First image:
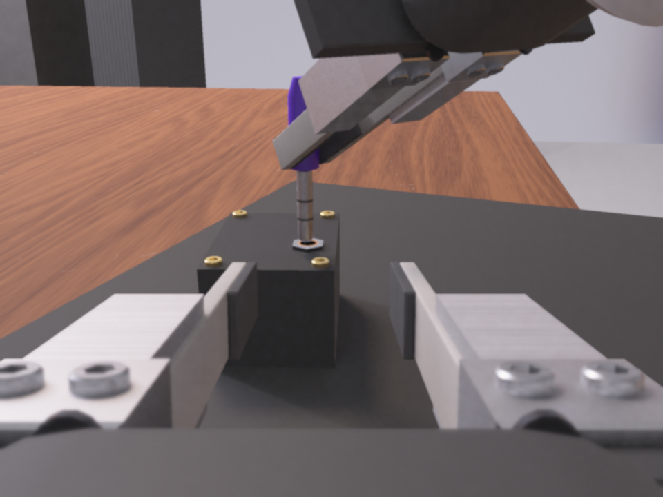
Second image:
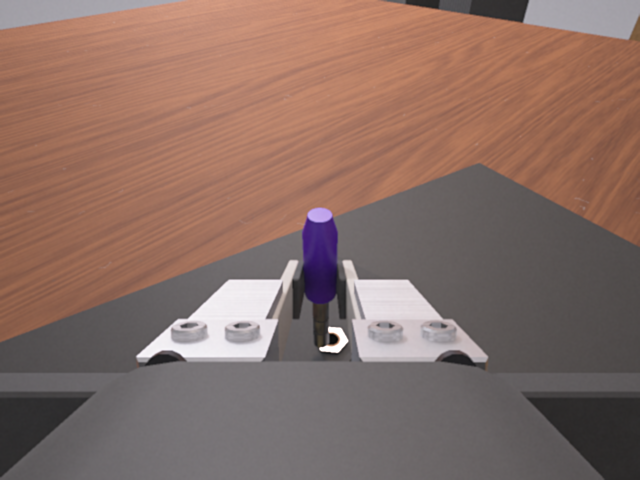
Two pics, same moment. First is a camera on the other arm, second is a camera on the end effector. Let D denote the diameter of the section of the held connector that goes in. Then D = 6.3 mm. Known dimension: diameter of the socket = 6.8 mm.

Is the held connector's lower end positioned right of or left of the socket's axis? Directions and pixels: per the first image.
Left
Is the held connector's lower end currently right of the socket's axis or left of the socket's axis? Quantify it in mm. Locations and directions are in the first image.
Left, 1 mm
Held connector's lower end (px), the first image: [305, 239]
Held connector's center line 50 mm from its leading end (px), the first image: [303, 116]
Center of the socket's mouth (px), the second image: [331, 339]
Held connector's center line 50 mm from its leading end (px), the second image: [320, 250]
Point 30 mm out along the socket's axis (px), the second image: [331, 289]
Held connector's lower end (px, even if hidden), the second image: [321, 343]
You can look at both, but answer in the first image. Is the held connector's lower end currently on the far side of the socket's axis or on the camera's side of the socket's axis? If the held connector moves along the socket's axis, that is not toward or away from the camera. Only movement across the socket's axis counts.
Camera's side
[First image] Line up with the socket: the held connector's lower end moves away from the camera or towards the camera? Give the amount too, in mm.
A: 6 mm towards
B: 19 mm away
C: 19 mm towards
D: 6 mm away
D
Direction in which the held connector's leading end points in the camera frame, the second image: [0.00, 0.76, 0.65]
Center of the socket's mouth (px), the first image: [308, 242]
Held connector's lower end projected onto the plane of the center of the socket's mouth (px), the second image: [321, 348]
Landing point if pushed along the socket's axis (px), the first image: [305, 248]
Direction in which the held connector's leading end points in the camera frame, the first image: [0.01, 0.94, 0.34]
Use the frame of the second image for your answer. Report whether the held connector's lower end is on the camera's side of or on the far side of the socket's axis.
Camera's side
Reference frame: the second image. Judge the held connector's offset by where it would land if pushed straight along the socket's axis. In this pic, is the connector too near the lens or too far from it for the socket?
Too near
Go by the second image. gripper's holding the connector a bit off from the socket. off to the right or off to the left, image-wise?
to the left
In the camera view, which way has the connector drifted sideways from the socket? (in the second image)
To the left
